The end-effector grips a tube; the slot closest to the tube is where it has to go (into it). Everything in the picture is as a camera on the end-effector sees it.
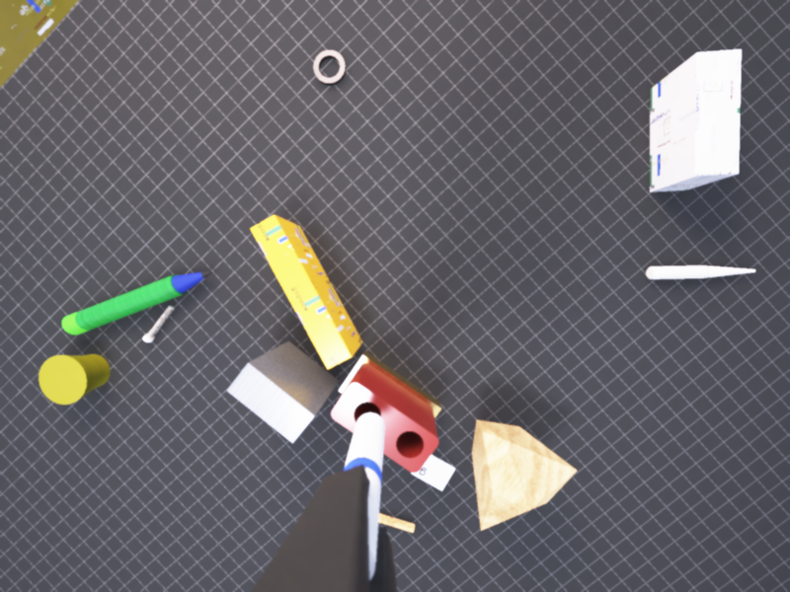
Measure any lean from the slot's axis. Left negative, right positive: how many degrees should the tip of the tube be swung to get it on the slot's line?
2°

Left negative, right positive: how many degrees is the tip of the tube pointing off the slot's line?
-2°

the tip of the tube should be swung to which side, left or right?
right

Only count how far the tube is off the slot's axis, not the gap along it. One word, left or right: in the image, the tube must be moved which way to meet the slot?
left

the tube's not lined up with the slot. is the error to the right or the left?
to the right

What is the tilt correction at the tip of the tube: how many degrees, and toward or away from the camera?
2° toward the camera

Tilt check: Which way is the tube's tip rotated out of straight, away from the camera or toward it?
The tip is rotated 2° away from the camera.

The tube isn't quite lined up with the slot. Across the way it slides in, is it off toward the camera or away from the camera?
toward

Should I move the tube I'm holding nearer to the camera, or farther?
I should move it farther.
